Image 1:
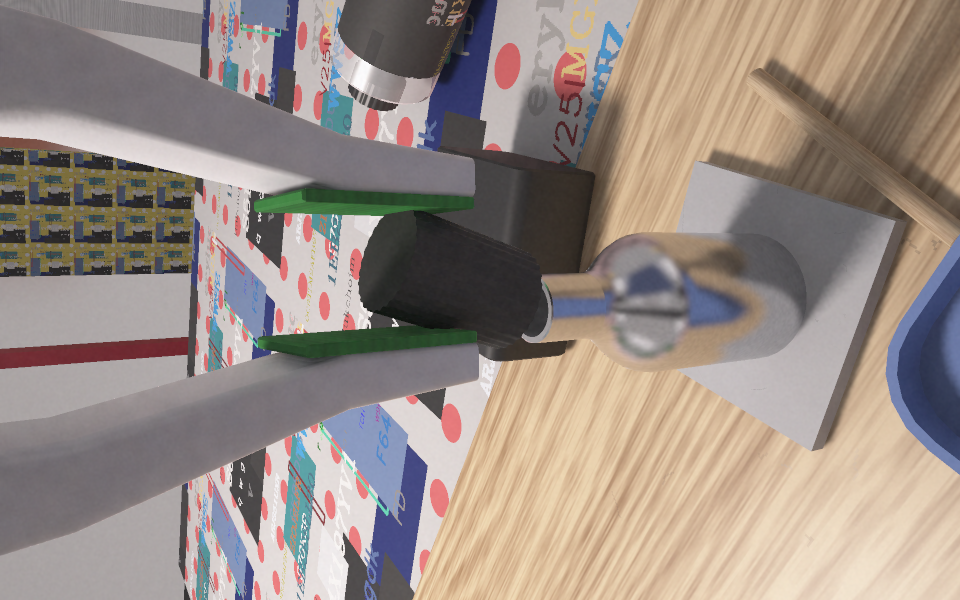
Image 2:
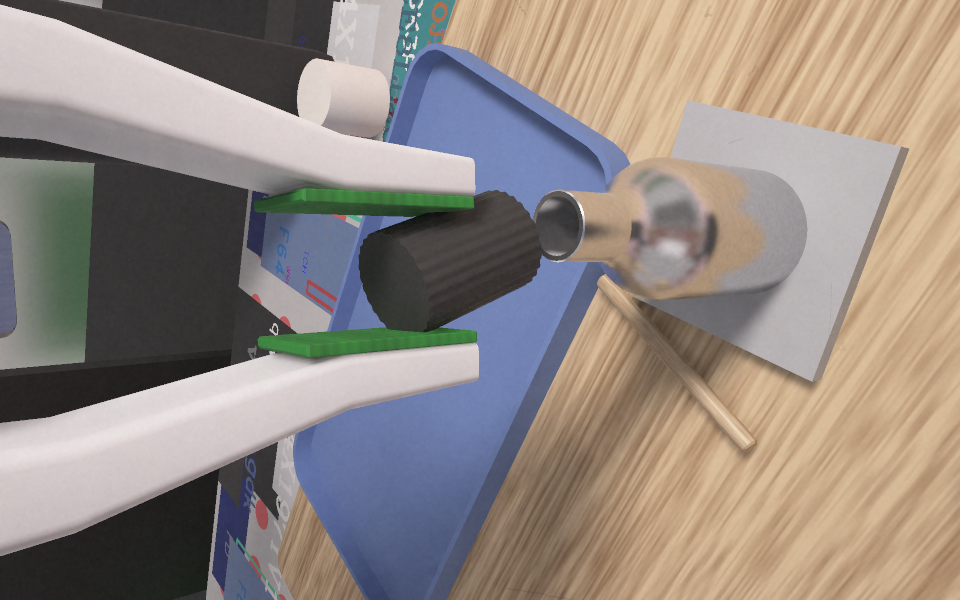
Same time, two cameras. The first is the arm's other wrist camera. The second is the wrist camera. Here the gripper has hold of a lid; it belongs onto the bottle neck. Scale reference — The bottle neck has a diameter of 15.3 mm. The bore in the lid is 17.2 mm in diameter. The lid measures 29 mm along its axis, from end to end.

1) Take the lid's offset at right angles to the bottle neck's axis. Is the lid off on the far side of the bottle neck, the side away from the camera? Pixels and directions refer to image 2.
Yes
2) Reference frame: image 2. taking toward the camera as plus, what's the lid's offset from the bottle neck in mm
-5.4 mm
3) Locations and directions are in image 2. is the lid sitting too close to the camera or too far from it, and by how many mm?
too far from the camera, 5.4 mm
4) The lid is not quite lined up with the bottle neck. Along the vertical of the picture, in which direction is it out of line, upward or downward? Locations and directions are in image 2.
Downward
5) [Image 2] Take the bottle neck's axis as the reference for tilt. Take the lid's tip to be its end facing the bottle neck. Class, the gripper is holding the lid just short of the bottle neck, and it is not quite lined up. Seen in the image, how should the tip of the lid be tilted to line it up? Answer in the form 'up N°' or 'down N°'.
down 18°
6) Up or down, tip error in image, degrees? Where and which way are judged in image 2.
Up 18°
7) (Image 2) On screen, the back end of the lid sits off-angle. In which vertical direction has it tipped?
Down
